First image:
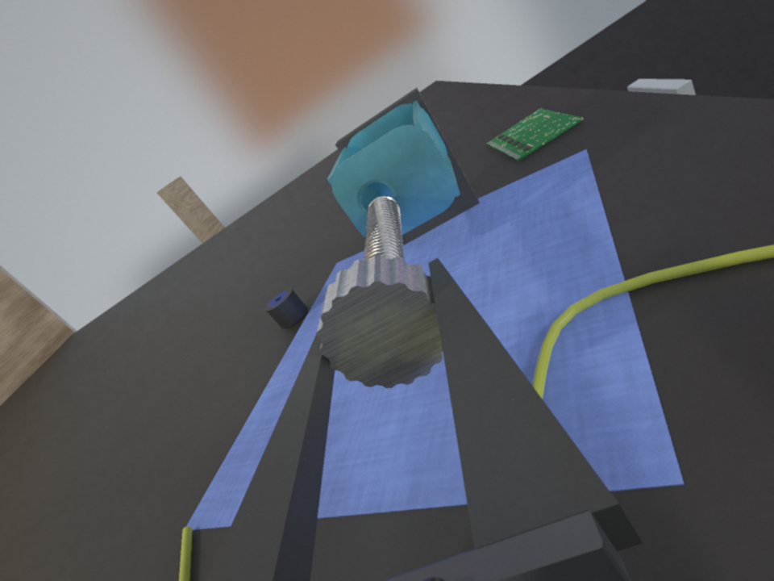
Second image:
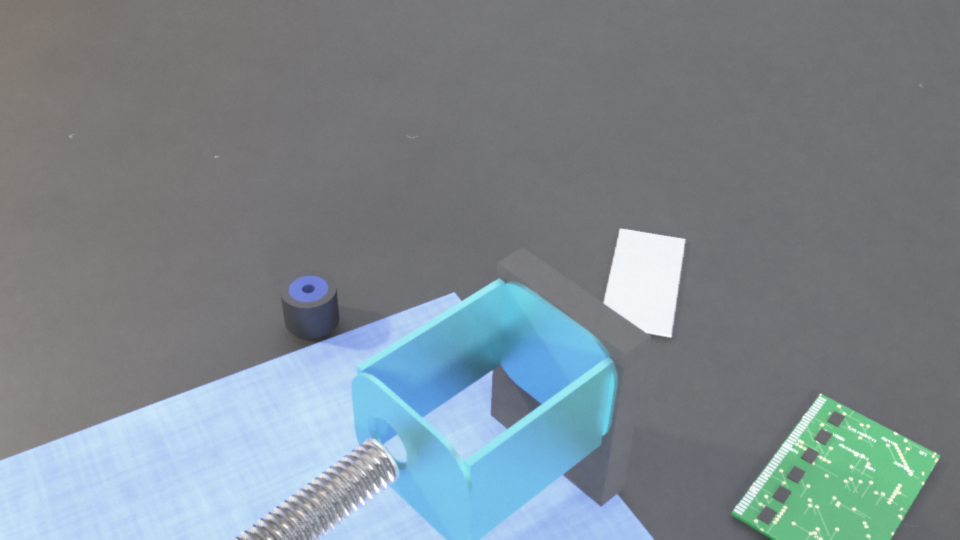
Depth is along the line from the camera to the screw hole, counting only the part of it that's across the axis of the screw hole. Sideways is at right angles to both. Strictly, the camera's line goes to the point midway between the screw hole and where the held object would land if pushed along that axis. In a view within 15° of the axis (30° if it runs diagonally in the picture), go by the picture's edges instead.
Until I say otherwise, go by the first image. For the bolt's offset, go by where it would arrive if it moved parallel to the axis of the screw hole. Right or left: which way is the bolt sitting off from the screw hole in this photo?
right
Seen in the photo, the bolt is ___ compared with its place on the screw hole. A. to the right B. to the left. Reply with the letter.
A
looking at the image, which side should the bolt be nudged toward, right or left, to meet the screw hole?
left
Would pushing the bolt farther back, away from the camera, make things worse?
Yes
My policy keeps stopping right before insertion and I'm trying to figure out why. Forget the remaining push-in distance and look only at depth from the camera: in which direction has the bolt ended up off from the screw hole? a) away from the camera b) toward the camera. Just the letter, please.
a
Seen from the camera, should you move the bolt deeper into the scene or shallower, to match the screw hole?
Shallower
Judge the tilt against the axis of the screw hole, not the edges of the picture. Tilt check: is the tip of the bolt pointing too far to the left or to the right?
left
